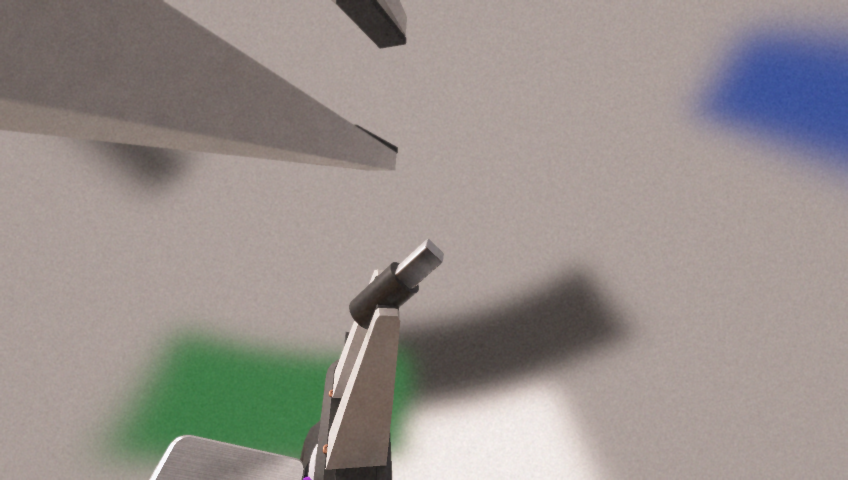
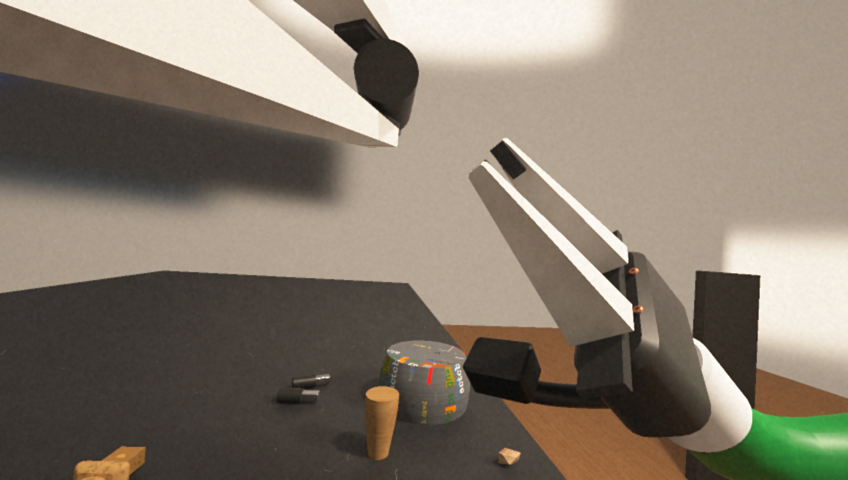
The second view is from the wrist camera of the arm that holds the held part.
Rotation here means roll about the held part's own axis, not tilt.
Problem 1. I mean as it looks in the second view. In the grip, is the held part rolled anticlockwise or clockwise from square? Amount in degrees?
20.0° anticlockwise

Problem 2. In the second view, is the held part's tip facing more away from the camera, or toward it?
Away

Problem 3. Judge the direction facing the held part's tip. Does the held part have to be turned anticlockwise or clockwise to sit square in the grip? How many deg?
20.0° anticlockwise
